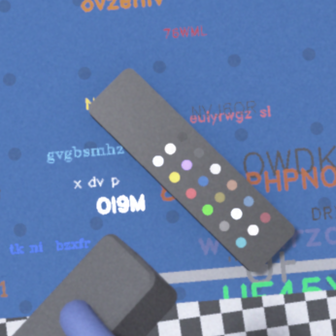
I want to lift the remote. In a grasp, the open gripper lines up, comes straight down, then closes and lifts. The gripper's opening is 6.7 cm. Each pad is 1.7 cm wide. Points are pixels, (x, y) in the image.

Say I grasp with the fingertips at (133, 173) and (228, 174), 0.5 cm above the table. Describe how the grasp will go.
A finger hits the remote on the way in.
